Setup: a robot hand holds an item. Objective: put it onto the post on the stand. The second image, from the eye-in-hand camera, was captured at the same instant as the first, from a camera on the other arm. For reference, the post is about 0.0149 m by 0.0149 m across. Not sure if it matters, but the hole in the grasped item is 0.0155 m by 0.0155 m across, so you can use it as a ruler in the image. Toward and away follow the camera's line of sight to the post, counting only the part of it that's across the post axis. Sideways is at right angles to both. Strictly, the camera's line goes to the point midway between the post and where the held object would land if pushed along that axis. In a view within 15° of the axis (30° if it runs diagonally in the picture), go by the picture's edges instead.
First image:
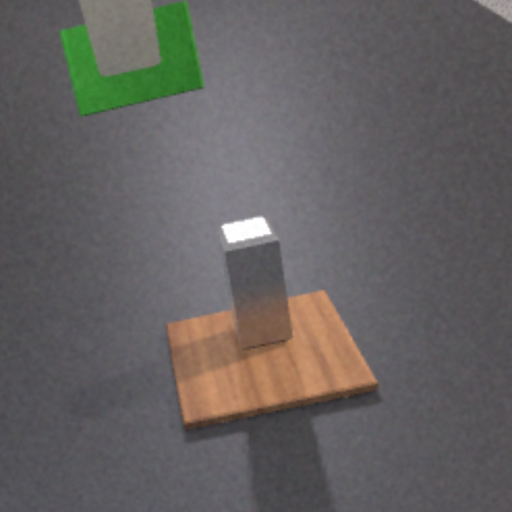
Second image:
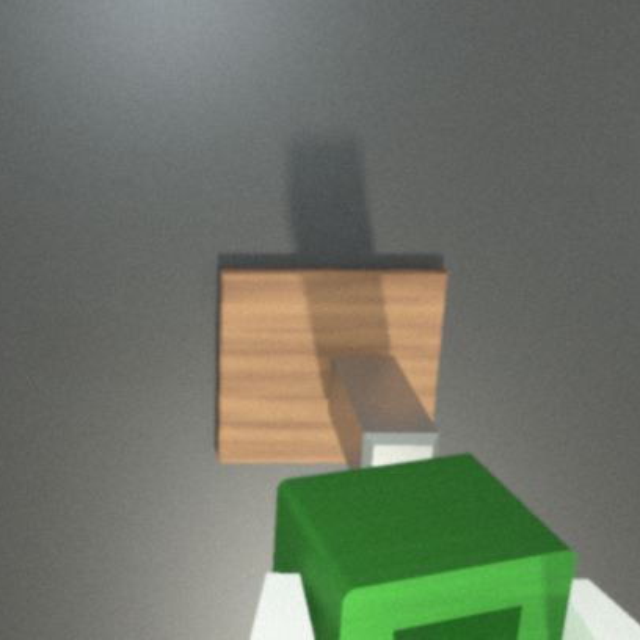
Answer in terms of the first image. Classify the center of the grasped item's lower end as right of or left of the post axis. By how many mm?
Left, 20 mm

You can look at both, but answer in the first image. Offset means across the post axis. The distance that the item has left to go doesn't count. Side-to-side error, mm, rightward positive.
-20 mm

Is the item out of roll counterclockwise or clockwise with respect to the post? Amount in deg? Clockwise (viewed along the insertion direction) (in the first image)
Clockwise, 1°

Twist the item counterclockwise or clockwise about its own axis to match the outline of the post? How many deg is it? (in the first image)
Counterclockwise, 1°

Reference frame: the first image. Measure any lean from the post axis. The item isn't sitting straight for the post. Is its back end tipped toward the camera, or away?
Away

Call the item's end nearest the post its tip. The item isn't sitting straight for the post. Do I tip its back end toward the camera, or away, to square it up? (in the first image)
Toward

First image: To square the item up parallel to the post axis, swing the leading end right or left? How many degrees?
Left, 1°

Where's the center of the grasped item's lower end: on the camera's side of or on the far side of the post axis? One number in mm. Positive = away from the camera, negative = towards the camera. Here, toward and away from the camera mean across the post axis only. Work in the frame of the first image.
-21

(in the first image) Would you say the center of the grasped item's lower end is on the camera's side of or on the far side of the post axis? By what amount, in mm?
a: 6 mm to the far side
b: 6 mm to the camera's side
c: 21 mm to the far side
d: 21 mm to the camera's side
d
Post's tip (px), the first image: [246, 229]
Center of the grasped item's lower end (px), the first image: [142, 101]
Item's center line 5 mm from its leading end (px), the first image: [137, 79]
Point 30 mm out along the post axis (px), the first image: [229, 125]
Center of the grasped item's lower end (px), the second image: [370, 556]
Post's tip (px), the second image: [401, 471]
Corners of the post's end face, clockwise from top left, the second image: [374, 445], [432, 445], [427, 496], [370, 496]
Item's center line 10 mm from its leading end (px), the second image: [411, 616]
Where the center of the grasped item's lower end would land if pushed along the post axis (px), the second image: [308, 375]
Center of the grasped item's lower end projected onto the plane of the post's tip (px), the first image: [179, 276]

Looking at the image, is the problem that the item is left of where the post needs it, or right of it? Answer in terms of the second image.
It's left of it.

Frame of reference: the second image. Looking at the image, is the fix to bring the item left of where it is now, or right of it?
The fix is to bring it right.
